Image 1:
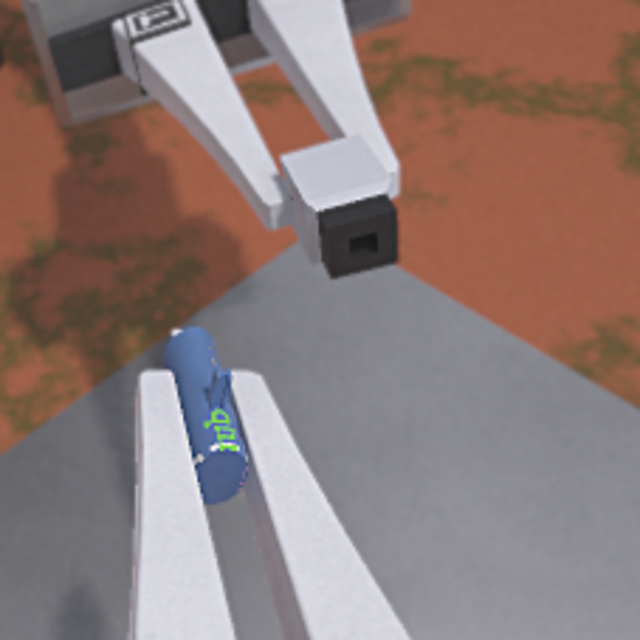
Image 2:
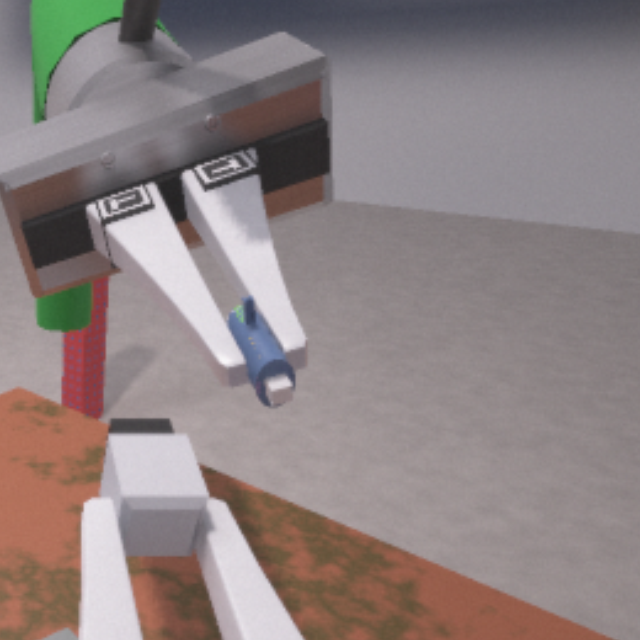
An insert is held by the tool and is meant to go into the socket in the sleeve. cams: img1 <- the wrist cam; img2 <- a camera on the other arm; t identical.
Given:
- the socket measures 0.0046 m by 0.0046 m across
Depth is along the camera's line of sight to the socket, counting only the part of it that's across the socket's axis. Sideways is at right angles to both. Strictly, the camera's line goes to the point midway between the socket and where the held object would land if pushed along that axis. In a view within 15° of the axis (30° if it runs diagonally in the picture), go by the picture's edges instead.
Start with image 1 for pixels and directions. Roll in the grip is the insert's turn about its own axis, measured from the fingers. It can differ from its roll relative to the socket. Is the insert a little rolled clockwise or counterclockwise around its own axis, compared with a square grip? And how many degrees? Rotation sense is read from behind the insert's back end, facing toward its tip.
Unclear from this view: probably between 10° clockwise and 22° counterclockwise. I'd look again from closer, or from another side.

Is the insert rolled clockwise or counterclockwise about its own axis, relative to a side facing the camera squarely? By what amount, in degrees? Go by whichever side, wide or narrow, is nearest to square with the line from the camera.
Hard to tell from this view: probably between 40° clockwise and 5° clockwise. A closer look or another angle would help.

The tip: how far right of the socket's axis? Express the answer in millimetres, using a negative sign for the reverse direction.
-33

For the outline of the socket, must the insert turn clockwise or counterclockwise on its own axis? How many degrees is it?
Unclear from this view: somewhere between 9° counterclockwise and 41° counterclockwise. I'd look again from closer, or from another side.
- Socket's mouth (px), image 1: [363, 246]
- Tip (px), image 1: [183, 339]
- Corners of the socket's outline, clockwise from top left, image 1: [348, 239], [376, 231], [377, 252], [350, 259]
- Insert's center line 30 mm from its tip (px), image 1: [219, 477]
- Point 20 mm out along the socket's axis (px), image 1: [406, 319]
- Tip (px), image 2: [282, 395]
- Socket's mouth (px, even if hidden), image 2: [135, 441]
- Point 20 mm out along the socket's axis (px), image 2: [120, 385]
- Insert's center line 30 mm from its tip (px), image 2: [242, 326]
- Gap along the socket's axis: 14 mm
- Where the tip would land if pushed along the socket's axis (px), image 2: [305, 436]
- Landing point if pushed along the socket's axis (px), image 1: [170, 289]
